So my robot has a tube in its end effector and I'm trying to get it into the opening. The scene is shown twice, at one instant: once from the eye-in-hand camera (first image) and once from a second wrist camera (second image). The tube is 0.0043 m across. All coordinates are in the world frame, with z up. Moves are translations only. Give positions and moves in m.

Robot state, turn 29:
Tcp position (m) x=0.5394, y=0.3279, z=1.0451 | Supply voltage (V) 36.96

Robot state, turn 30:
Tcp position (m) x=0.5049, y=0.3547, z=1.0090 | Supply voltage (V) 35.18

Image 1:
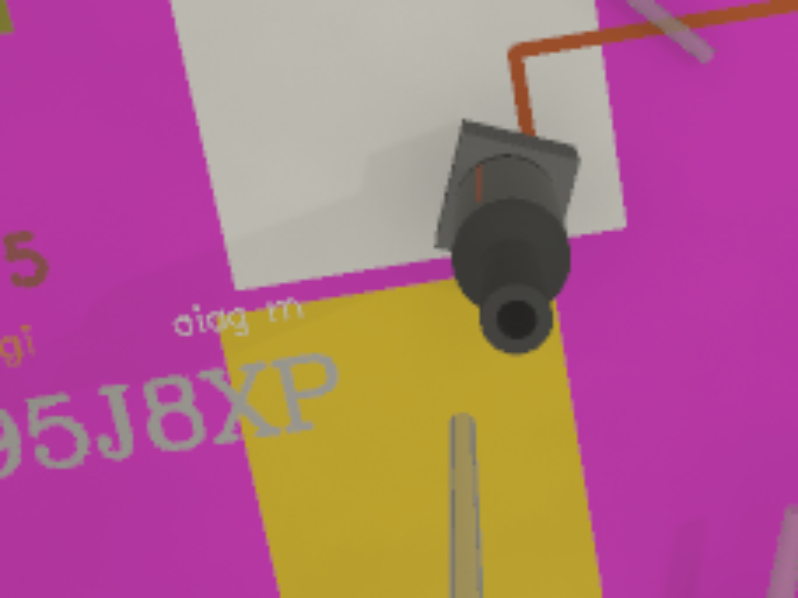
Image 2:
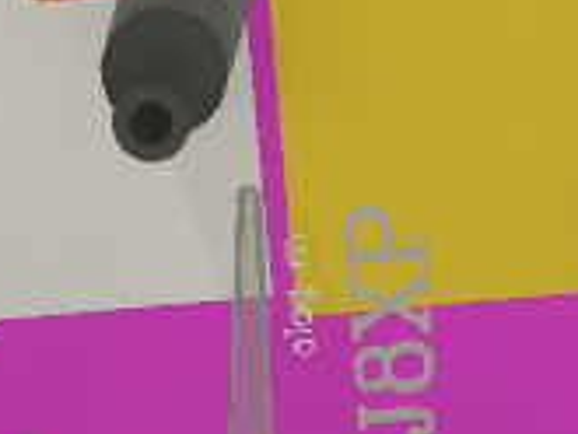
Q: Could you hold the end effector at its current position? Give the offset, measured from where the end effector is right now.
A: x=0.0000, y=0.0000, z=0.0000
